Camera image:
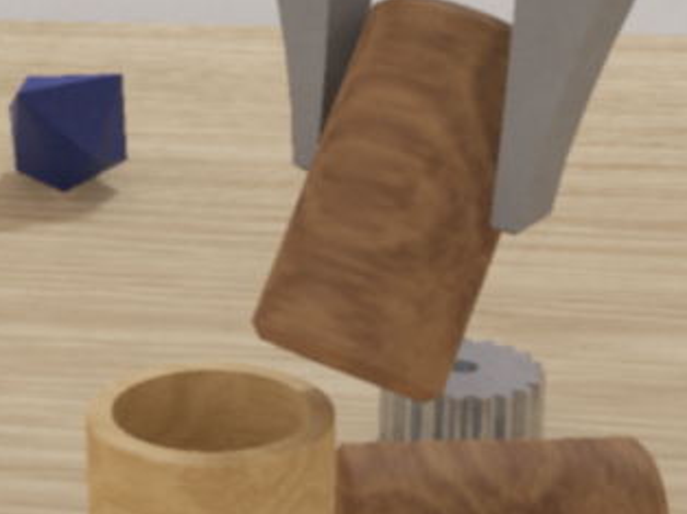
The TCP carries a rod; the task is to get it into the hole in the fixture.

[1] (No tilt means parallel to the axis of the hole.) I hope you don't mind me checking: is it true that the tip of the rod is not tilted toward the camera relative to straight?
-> No
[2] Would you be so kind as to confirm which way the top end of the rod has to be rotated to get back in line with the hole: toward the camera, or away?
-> Toward
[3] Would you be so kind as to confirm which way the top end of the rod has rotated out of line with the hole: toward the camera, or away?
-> Away
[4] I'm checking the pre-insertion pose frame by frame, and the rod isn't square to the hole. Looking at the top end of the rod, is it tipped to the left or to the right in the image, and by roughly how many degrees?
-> To the right, about 21°
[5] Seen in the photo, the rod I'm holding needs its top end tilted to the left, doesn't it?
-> Yes
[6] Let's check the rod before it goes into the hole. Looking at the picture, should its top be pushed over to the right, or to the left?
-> Left
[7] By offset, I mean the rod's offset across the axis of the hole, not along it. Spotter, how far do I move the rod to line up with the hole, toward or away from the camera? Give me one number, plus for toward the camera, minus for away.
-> -3 mm
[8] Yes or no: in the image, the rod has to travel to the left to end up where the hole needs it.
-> Yes
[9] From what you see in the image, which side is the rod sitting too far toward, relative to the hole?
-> The right
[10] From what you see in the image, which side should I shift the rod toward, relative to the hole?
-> The left
